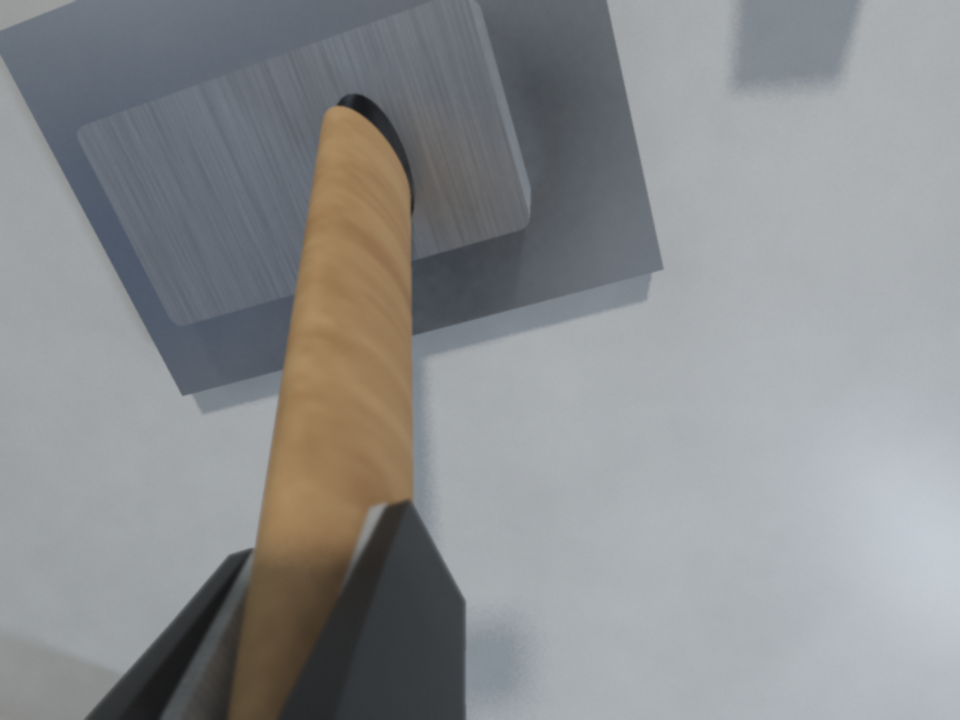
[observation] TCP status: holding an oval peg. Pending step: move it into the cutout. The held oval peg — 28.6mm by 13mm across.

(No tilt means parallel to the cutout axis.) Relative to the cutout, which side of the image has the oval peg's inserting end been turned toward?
Left

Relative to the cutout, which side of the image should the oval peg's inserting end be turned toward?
Right

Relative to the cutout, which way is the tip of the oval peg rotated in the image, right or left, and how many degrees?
Left, 8 degrees

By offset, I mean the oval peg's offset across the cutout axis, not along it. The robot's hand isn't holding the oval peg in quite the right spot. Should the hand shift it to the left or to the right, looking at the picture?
It should shift it to the left.

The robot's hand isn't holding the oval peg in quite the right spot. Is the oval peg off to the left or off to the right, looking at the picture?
It's off to the right.

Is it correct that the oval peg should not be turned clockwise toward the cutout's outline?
No

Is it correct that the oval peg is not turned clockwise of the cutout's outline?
Yes

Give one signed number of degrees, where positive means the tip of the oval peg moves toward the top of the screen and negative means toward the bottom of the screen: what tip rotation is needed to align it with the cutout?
-22

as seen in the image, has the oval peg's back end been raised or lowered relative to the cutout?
it's been lowered.

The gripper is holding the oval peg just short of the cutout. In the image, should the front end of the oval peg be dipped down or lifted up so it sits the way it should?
down

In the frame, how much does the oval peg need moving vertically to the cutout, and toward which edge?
1.6 mm, toward the bottom edge

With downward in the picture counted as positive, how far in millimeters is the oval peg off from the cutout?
-1.6 mm

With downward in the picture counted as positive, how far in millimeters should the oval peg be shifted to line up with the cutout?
+1.6 mm
